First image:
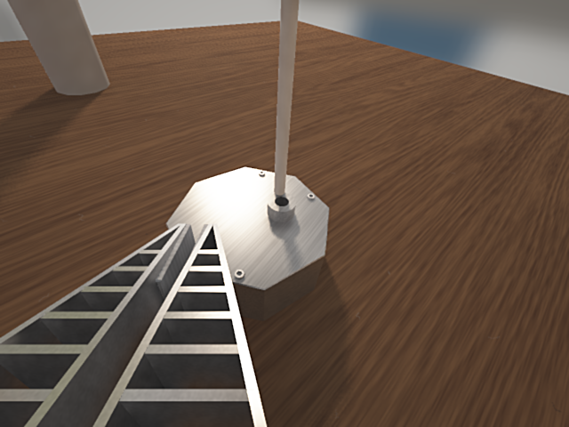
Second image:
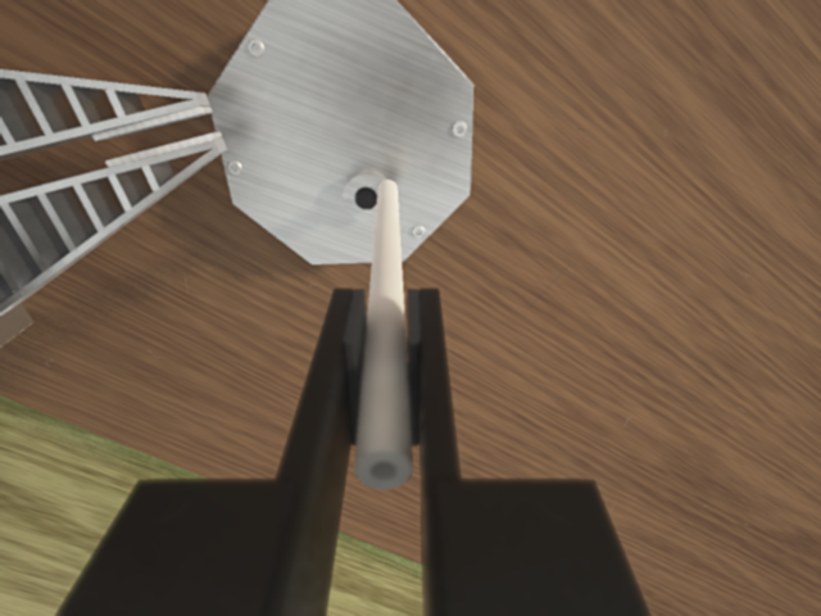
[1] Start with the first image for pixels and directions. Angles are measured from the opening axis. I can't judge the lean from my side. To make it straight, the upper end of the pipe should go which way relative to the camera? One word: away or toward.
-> toward
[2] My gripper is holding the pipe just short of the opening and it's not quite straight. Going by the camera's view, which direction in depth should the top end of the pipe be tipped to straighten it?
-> Toward the camera
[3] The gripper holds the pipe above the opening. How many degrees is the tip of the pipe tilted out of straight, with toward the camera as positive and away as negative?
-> +2°
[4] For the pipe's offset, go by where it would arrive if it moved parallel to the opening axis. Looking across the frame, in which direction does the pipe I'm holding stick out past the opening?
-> To the left.
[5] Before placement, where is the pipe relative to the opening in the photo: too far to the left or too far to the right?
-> It's too far to the left.
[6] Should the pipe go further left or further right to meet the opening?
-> right
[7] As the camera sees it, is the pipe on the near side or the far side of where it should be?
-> the far side
